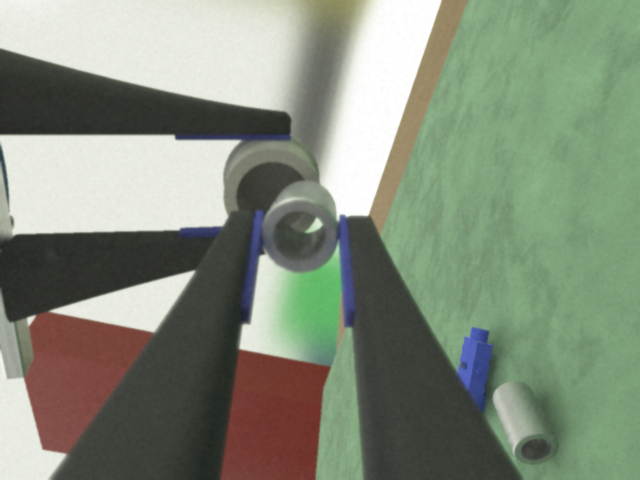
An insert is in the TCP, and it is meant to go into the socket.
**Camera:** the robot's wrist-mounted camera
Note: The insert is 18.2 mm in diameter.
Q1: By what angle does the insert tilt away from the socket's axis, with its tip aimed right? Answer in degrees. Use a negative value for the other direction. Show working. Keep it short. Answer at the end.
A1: Tip at (305,212)
30 mm back along its center line: (299,235)
If it were straight, that would be at (315,251)
The difference has a component of 13.8 px left
At about 4.27 px/mm, that's 13.8 / 4.27 = 3.2 mm
Its tail end leans asin(3.2 / 30) = 6° that way, so its tip points right
=> 6
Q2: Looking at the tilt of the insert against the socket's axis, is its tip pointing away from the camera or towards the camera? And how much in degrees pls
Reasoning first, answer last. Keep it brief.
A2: Tip at (305,212)
30 mm back along its center line: (299,235)
If it were straight, that would be at (315,251)
The difference has a component of 17.1 px towards the camera
At about 3.97 px/mm, that's 17.1 / 3.97 = 4.3 mm
Its tail end leans asin(4.3 / 30) = 8° that way, so its tip points away from the camera
=> away, 8 degrees
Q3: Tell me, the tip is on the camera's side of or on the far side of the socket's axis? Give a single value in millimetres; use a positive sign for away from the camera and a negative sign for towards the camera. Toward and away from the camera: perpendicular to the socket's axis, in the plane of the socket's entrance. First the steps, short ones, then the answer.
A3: Tip at (305,212), socket at (273,197)
Gap along the axis ≈ 3.7 mm
Pushed straight in, it lands at (304,208)
Its miss has a component of 15.5 px away from the camera
Scale that way ≈ 3.27 px/mm
Offset = 15.5 / 3.27 = 4.7 mm
=> 4.7
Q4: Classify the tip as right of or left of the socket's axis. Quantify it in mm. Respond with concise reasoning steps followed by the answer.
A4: Tip at (305,212), socket at (273,197)
Gap along the axis ≈ 3.7 mm
Pushed straight in, it lands at (304,208)
Its miss has a component of 29.4 px right
Scale that way ≈ 3.42 px/mm
Offset = 29.4 / 3.42 = 8.6 mm
=> right, 8.6 mm
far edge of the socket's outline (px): (279,231)
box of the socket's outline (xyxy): [236, 162, 309, 232]
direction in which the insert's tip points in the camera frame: [0.02, -0.24, 0.97]
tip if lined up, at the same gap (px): (273,201)
